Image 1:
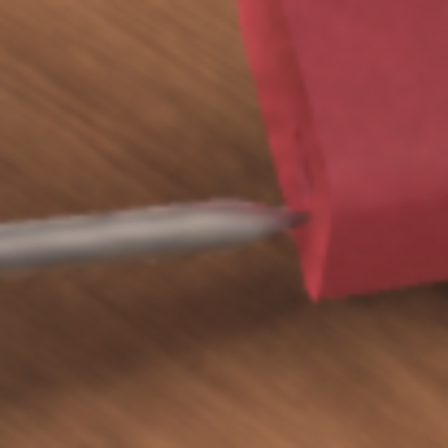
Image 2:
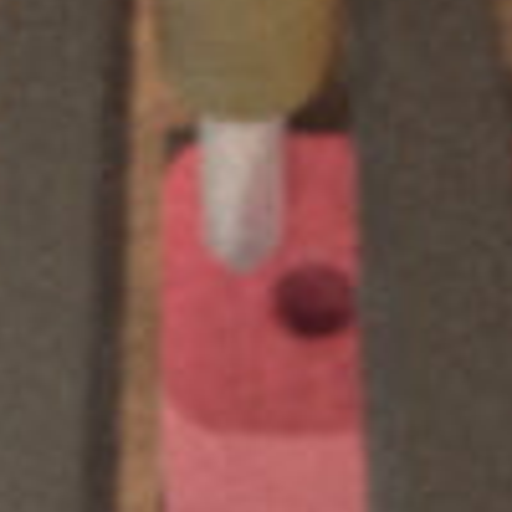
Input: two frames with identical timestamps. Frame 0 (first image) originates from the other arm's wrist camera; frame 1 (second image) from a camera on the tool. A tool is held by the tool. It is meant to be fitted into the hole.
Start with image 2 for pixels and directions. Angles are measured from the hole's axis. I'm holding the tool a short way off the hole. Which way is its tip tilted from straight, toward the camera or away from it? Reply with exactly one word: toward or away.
away

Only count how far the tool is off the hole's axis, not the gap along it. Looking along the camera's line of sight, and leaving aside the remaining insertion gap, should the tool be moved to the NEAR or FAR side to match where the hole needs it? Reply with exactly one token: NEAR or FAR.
NEAR

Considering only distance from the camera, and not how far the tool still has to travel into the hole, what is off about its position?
It is too far from the camera

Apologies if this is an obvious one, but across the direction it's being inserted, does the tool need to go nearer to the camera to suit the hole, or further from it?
nearer

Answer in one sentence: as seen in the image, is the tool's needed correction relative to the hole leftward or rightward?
Its needed correction is rightward.
